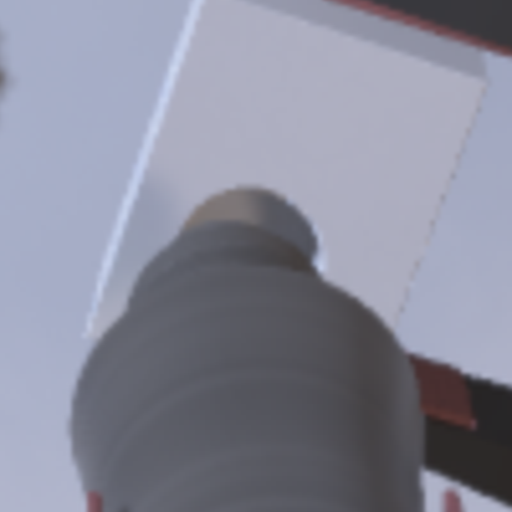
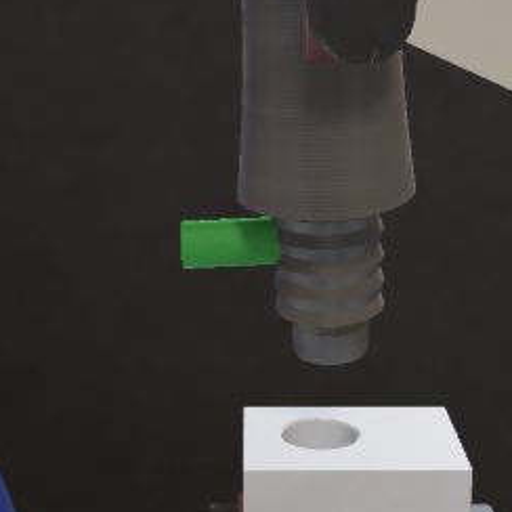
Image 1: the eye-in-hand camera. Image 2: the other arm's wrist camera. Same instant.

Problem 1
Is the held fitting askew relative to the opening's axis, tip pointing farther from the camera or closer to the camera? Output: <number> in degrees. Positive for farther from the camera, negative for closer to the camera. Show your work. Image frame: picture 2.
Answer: If it were straight, the held fitting would be seen about 72° from end-on
It's seen about 64° from end-on
Its back end leans 72 - 64 = 8° closer to the camera, so its tip points farther from the camera
Final answer: +8

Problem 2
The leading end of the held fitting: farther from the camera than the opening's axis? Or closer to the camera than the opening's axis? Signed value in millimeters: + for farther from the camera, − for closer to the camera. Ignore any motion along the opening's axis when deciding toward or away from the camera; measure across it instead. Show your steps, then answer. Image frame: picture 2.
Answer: Picture 2: tip at (330, 349), opening at (319, 433)
Picture 1: tip at (222, 280), opening at (249, 258)
Let g be the gap along the axis, d the offset away from picture 2's camera, and s the offset to the right in picture 2
s ≈ 1.1 mm
In picture 2 it looks 9.6 mm out along the axis: 0.92 g + 0.38 d = 9.6
In picture 1 it looks -1.5 mm across the axis (right is positive): -0.95 d + 0.31 s = -1.5
Solving: g = 9.6 mm, d = 1.9 mm
Final answer: +1.9

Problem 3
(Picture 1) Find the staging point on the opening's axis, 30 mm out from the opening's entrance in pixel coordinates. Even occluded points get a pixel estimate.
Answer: (233, 436)

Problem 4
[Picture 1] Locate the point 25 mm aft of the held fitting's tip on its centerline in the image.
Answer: (254, 480)

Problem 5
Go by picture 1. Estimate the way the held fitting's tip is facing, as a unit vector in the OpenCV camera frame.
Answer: [0.01, -0.38, 0.93]

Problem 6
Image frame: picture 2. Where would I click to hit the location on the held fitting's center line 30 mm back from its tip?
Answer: (322, 86)

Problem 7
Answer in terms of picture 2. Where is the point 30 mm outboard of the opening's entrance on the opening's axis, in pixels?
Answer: (324, 173)

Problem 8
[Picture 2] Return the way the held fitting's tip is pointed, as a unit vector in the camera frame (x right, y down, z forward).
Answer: [0.06, 0.90, 0.44]

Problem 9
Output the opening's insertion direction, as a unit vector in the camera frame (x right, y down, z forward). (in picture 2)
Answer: [0.00, 0.95, 0.32]

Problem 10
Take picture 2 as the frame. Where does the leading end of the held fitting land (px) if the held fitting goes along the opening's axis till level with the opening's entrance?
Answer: (329, 427)

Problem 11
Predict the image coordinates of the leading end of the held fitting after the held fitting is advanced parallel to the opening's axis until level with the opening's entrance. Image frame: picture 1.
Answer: (228, 231)
